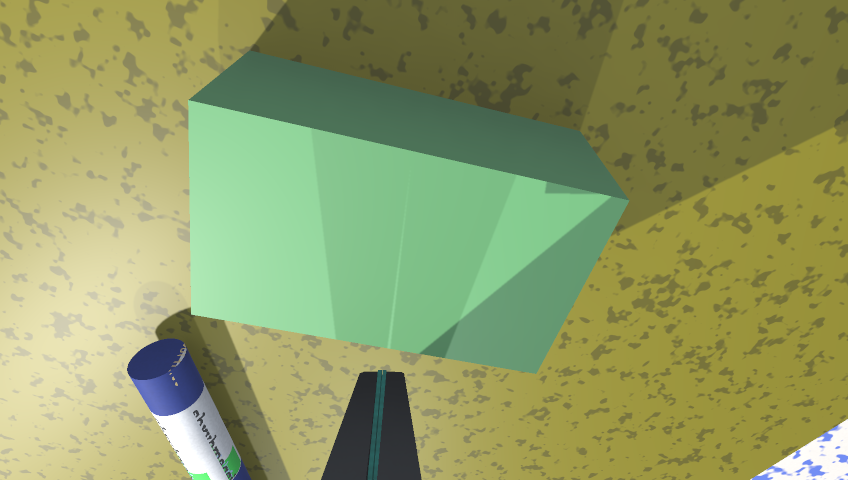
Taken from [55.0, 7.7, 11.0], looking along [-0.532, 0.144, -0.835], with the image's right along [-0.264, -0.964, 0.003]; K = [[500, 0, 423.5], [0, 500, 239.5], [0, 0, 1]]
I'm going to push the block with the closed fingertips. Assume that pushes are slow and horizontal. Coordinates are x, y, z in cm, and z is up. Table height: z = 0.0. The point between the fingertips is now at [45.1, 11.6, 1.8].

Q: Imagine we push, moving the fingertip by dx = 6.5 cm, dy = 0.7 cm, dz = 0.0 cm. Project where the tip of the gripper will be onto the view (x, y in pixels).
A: [251, 176]

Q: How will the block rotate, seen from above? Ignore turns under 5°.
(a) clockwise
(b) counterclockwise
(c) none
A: a

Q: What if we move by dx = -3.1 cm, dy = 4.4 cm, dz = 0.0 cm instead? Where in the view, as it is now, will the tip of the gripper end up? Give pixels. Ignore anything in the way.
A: [278, 470]

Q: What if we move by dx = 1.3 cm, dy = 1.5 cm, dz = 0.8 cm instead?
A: [308, 380]

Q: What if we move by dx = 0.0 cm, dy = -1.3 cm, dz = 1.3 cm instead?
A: [431, 412]
